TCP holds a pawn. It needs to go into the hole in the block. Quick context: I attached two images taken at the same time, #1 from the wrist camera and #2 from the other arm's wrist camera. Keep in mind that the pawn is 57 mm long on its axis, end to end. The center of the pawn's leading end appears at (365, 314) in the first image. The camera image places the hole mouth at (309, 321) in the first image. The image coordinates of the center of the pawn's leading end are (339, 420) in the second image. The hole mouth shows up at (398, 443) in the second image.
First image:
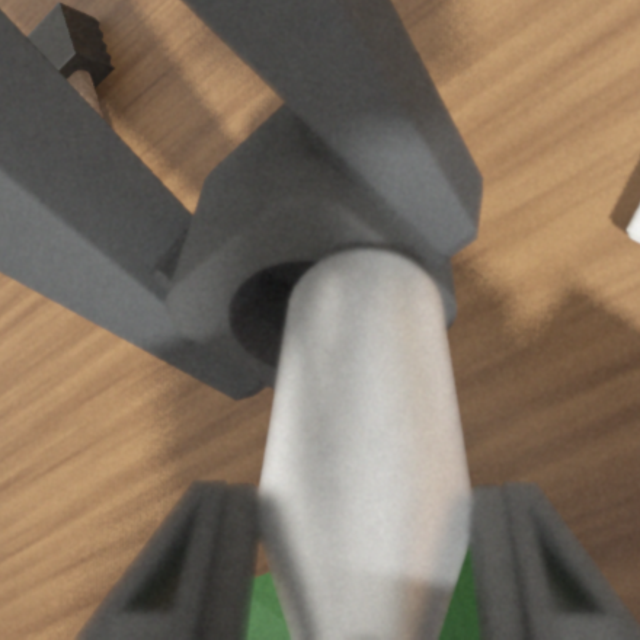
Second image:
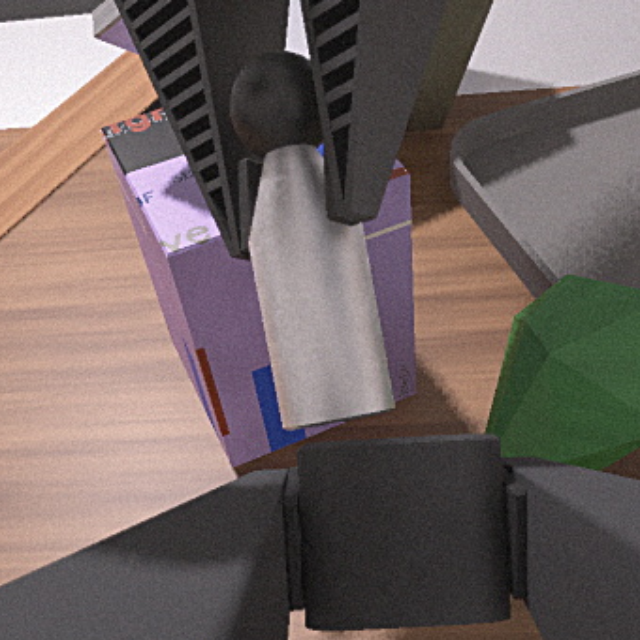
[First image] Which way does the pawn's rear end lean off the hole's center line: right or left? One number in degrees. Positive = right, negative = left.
0
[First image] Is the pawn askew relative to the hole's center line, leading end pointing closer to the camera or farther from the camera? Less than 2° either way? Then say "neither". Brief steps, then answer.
If it were straight, the pawn would be seen about 45° from end-on
It's seen about 35° from end-on
Its rear end leans 45 - 35 = 10° closer to the camera, so its leading end points farther from the camera
Answer: farther
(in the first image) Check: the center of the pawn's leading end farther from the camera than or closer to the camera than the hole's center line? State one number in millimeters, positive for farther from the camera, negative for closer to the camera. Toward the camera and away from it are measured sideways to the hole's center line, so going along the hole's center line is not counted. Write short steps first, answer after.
The first image: leading end at (365, 314), hole at (309, 321)
The second image: leading end at (339, 420), hole at (398, 443)
Let g be the gap along the axis, d the offset away from the first image's camera, and s the offset to the right in the first image
s ≈ 6.8 mm
In the first image it looks -1.3 mm out along the axis: 0.72 g + 0.7 d - 0.03 s = -1.3
In the second image it looks 4.2 mm out along the axis: 1.0 g - 0.05 d - 0.04 s = 4.2
Solving: g = 4.2 mm, d = -5.9 mm
Answer: -5.9
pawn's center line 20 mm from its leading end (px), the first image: (365, 438)
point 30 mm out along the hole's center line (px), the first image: (286, 551)
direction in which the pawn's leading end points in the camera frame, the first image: [-0.01, -0.45, 0.89]
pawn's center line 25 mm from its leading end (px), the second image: (310, 262)
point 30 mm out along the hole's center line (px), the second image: (387, 254)
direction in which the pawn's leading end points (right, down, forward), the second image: [0.18, 0.98, 0.06]
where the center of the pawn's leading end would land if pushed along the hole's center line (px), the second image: (341, 447)
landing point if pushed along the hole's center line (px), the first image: (365, 289)
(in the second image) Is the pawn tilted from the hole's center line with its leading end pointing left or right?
right
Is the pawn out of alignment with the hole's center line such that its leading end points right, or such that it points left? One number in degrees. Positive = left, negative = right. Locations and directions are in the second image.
-7
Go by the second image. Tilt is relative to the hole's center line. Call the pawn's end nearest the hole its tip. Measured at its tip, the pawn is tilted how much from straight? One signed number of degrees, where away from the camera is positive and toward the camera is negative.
+7°
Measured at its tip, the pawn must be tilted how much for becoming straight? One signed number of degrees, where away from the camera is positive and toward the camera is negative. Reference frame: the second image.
-7°
